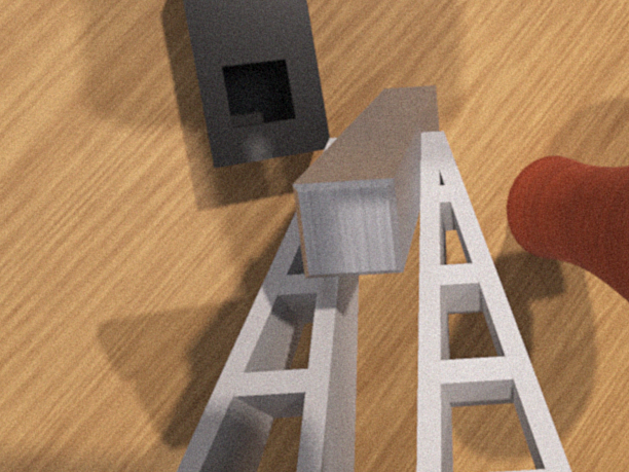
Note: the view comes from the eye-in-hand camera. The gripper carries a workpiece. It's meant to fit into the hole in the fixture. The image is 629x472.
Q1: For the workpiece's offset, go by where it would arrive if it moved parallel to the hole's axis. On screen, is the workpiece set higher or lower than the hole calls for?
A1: lower
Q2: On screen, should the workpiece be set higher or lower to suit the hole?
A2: higher
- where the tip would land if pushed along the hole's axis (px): [408, 111]
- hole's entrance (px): [259, 93]
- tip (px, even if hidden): [412, 111]
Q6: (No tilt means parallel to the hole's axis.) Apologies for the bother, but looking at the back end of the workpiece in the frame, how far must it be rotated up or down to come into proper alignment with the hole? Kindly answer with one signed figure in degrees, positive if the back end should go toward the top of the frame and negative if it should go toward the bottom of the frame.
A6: +11°
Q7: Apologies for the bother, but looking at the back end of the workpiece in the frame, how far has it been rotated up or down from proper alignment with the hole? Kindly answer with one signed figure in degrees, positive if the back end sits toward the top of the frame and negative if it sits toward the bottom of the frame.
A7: -11°
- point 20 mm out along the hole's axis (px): [265, 89]
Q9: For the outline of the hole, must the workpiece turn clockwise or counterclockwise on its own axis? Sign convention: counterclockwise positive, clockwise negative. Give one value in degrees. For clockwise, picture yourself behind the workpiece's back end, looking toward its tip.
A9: 3
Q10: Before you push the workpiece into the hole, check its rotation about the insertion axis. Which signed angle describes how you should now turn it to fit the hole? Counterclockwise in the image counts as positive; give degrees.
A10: +3°
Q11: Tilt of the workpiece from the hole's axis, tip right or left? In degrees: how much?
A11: 21 degrees right
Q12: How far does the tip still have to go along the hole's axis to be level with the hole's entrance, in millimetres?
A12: Can't tell exactly when looking along the axis: roughly 0 to 7 mm. A side view would help.
